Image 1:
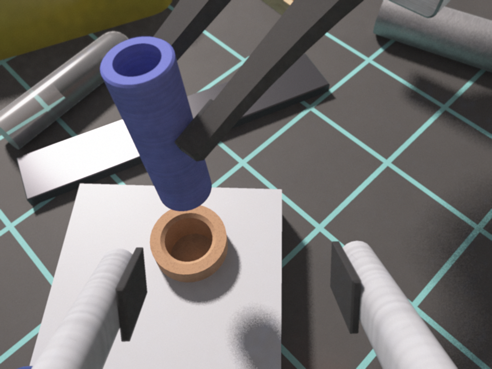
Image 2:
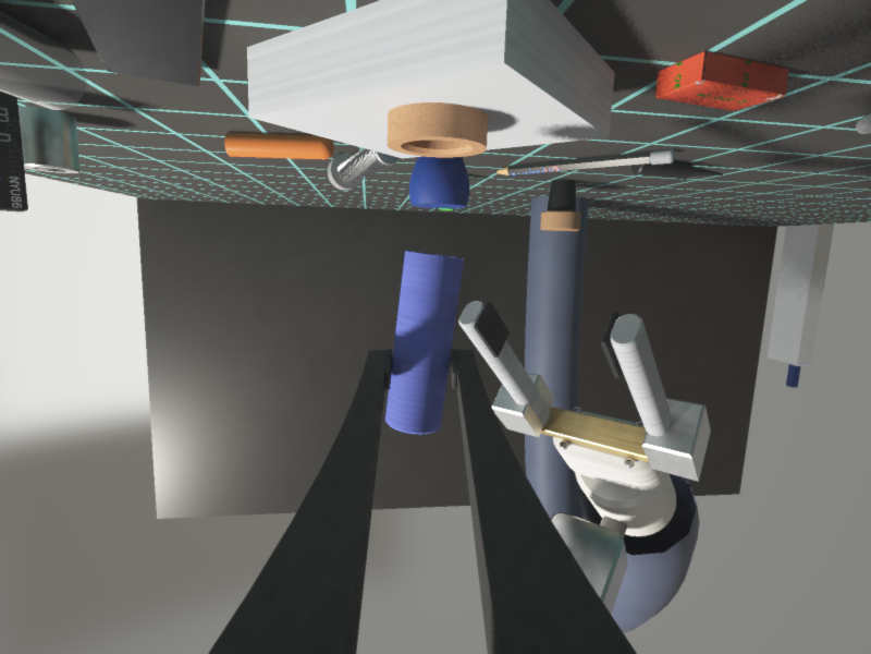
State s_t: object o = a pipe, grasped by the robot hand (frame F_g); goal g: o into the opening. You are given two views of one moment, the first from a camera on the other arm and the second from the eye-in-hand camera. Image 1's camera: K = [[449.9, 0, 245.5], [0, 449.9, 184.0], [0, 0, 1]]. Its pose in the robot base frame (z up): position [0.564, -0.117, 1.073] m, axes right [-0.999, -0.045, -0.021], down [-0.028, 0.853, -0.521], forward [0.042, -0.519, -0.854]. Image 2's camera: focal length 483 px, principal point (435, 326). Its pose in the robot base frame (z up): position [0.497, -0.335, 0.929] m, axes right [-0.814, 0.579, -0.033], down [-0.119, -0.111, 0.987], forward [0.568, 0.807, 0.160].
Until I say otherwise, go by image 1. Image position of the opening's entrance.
(188, 237)
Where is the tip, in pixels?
(185, 188)
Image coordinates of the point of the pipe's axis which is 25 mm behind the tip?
(169, 145)
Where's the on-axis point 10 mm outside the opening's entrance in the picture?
(185, 227)
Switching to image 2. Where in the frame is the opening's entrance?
(436, 148)
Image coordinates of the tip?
(434, 254)
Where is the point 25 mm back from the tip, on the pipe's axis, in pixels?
(425, 327)
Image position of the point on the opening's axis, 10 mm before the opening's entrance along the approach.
(435, 178)
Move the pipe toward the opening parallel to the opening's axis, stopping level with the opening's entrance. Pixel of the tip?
(438, 144)
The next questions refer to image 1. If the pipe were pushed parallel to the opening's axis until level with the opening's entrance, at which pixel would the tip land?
(196, 229)
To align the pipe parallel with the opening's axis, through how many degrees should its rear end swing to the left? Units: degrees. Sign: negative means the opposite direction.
-3
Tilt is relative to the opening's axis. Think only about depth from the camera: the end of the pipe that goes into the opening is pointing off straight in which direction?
Toward the camera
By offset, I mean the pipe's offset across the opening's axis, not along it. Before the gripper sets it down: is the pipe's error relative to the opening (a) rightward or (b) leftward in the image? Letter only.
a
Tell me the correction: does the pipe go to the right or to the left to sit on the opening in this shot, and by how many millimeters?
To the left, 4.3 millimeters
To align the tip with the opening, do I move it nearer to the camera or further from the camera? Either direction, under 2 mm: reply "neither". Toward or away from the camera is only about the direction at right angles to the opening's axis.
nearer
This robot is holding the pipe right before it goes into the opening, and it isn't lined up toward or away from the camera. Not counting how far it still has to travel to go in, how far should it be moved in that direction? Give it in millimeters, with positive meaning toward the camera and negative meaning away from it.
+2.5 mm
